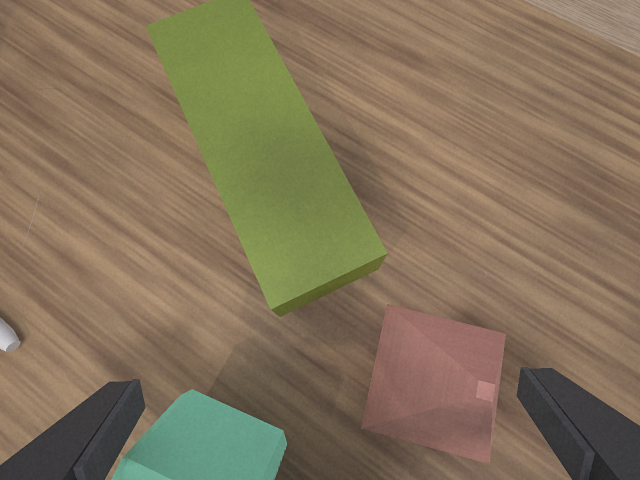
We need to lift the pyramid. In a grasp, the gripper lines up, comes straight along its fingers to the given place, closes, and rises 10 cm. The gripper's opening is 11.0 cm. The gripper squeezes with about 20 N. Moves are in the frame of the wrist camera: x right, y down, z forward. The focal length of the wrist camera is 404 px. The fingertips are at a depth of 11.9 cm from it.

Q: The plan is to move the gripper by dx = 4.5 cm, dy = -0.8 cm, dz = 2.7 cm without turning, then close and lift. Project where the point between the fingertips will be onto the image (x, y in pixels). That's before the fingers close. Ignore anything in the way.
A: [453, 338]

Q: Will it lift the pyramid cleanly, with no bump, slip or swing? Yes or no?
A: No

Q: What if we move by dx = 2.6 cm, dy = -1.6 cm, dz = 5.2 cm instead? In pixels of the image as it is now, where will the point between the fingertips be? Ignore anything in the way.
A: [387, 304]

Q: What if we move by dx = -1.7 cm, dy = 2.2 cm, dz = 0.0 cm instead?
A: [271, 461]

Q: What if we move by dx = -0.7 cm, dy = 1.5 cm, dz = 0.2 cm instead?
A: [306, 433]
